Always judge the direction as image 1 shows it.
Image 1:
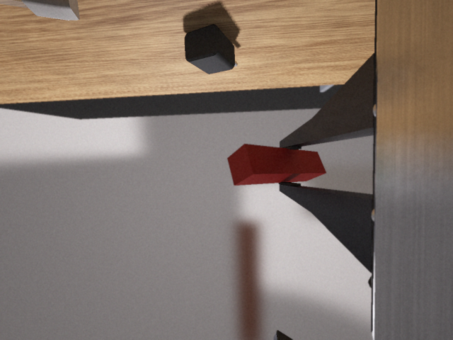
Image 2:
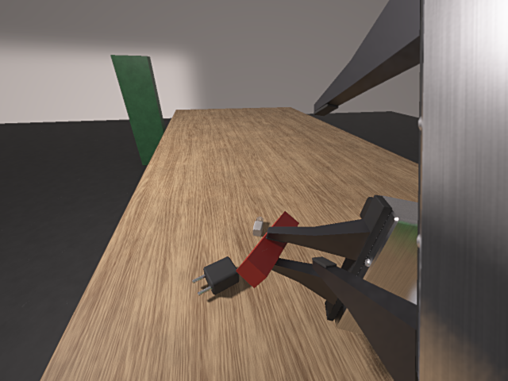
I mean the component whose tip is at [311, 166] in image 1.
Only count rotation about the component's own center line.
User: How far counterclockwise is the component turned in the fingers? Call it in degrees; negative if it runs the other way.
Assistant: 24
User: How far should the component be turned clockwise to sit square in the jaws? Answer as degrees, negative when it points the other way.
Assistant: 24
